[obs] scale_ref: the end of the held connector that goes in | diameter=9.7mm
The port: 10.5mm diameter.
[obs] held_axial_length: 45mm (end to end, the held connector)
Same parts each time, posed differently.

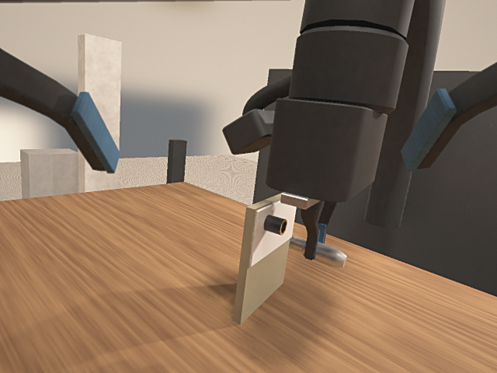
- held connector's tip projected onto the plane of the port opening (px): [280, 238]
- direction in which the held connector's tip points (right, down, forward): [-0.85, -0.27, 0.45]

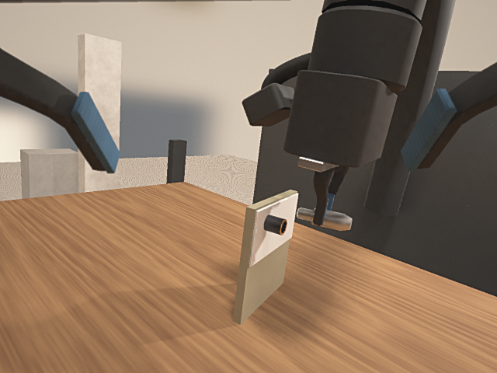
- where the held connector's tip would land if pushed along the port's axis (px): [295, 211]
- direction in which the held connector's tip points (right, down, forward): [-0.90, -0.18, 0.40]

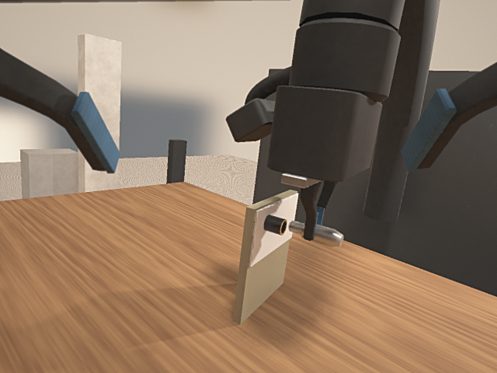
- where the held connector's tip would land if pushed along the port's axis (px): [289, 225]
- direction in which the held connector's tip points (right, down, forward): [-0.84, -0.21, 0.49]

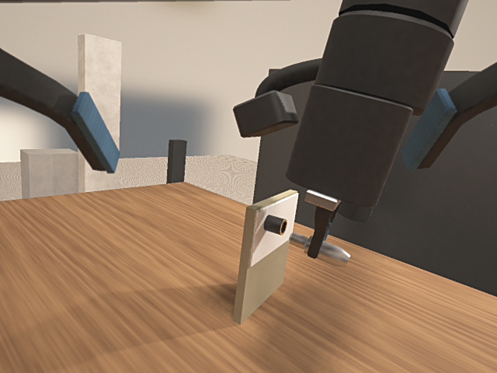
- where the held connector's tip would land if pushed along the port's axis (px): [276, 232]
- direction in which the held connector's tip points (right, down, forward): [-0.88, -0.33, 0.33]

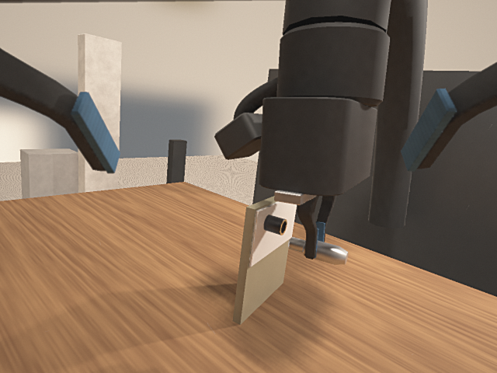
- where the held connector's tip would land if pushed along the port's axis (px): [279, 239]
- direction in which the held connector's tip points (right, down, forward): [-0.88, -0.18, 0.44]

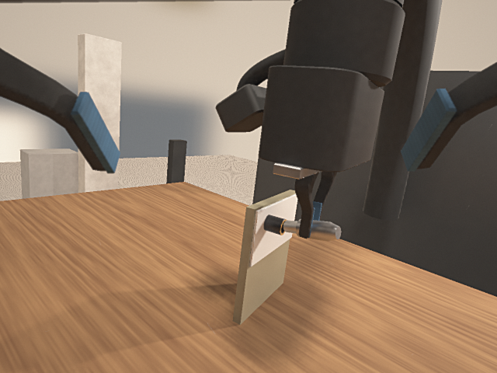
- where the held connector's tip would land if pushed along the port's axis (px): [282, 225]
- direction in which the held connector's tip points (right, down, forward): [-0.77, -0.03, 0.64]

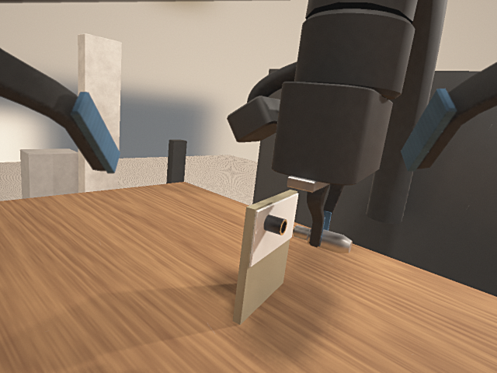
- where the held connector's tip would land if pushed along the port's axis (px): [283, 227]
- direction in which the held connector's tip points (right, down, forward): [-0.86, -0.21, 0.46]

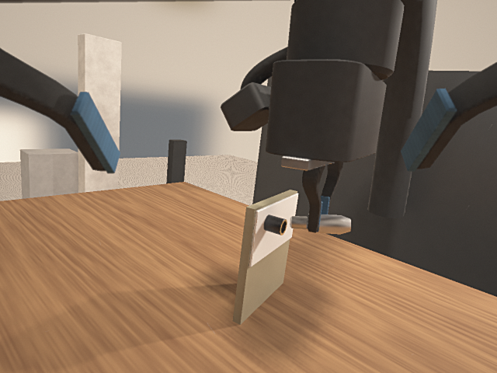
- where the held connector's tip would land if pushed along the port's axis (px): [280, 219]
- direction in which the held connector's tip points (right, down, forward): [-0.98, -0.03, 0.18]
